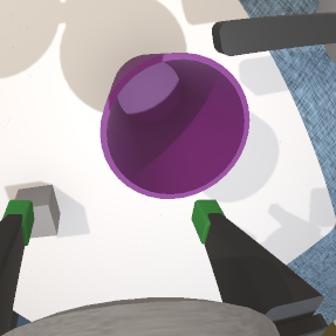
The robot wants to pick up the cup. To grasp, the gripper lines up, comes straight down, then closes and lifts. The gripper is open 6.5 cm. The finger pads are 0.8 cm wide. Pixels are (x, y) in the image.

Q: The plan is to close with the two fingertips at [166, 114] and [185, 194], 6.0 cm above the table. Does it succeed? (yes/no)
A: yes
